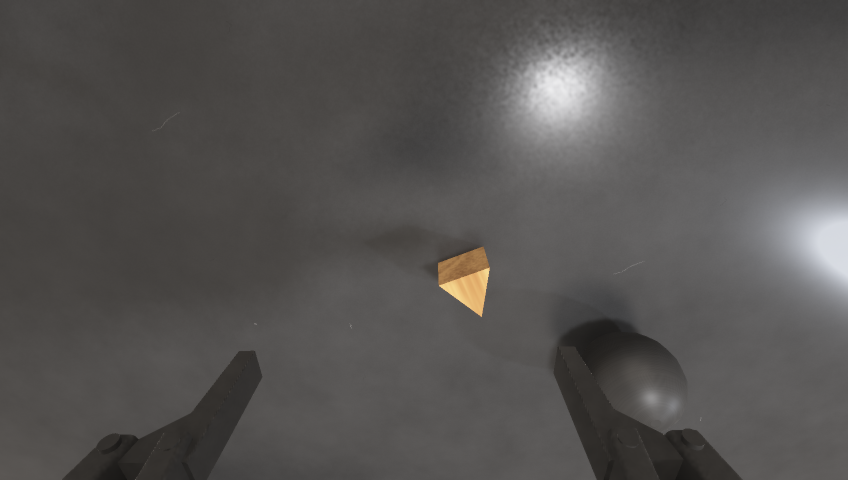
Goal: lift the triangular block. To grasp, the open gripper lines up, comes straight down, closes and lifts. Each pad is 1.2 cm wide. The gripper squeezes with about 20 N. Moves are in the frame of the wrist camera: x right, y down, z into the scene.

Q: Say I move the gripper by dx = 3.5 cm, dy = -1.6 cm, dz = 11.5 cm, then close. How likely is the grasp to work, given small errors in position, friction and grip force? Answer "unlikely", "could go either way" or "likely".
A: could go either way

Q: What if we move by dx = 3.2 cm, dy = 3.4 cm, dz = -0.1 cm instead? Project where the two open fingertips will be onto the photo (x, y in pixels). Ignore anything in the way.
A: (354, 466) and (655, 465)

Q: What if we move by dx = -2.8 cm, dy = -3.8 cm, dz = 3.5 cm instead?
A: (230, 249) and (460, 244)

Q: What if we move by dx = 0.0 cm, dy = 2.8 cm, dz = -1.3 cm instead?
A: (240, 471) and (570, 469)

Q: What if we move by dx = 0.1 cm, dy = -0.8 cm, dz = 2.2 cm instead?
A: (286, 326) and (537, 322)

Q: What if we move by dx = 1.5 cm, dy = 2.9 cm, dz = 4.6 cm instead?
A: (335, 392) and (552, 390)

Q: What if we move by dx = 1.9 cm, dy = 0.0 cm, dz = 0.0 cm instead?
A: (315, 364) and (613, 360)

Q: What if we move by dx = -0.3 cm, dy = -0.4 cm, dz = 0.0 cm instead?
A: (250, 351) and (547, 347)

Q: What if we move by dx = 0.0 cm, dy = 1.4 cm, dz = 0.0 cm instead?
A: (258, 407) and (555, 404)
